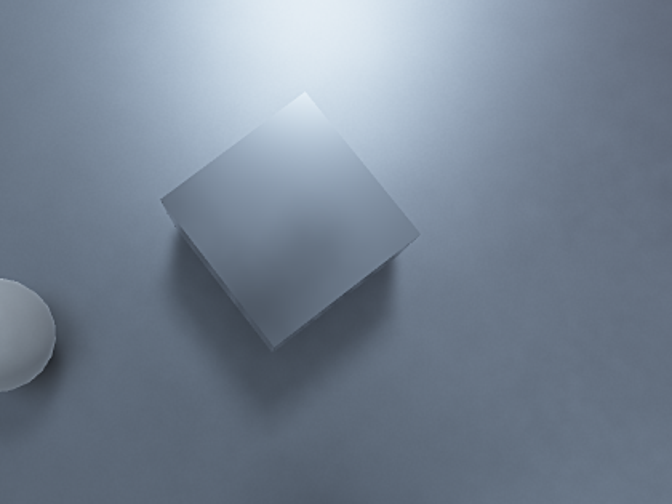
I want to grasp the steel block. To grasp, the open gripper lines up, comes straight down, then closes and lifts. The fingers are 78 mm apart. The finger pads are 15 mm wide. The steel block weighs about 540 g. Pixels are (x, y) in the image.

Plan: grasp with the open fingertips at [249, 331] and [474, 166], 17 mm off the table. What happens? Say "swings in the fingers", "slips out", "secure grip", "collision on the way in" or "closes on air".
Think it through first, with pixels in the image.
Way in: clear.
The fingers overlap it by 13 mm from their tips.
Width at the pads: 48 mm
Once gripped, the pads press on it head-on.
Weight: about 540 g
Center of mass: [287, 230], 19 mm horizontally from the middle of where it's gripped
The pads can hold that.
Answer: secure grip
